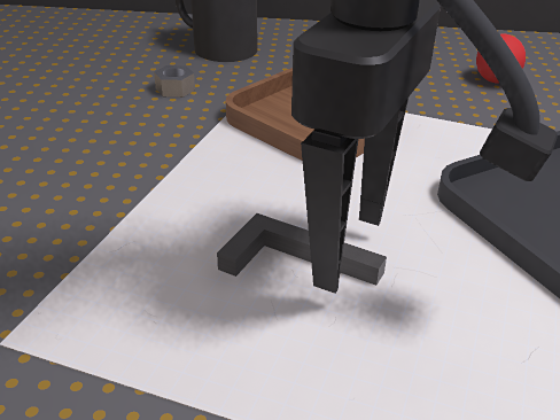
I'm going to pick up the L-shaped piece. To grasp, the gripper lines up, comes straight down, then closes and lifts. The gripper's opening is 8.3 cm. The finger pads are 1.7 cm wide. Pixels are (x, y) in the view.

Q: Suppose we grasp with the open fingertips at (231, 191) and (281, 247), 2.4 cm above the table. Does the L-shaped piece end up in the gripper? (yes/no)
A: no
